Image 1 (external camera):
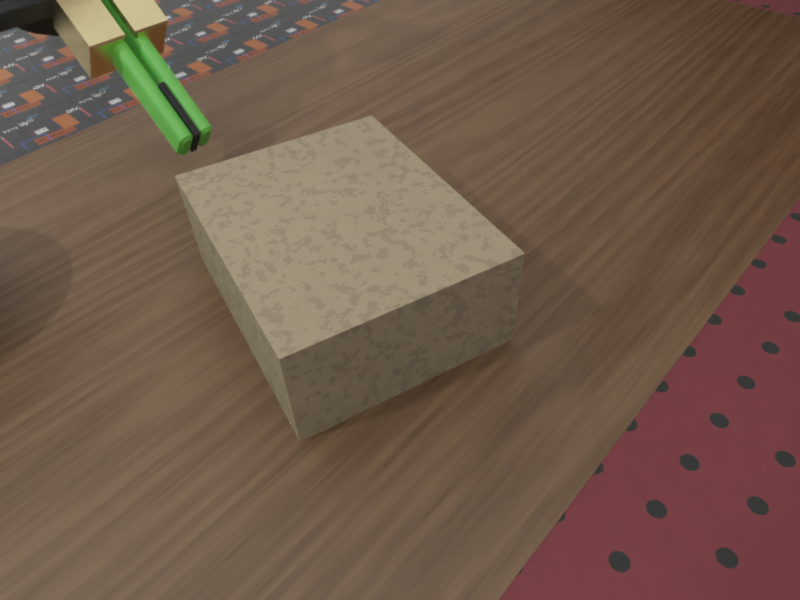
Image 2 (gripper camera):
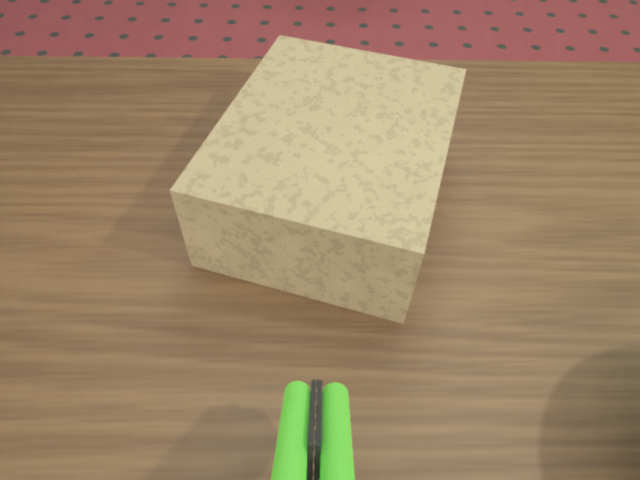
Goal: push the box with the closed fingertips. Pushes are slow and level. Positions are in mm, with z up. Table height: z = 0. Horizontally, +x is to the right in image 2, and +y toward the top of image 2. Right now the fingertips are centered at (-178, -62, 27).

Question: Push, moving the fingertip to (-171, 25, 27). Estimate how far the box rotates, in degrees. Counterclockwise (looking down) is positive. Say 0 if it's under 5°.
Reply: 0

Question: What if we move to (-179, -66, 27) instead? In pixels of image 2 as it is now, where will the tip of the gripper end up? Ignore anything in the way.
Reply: (313, 417)
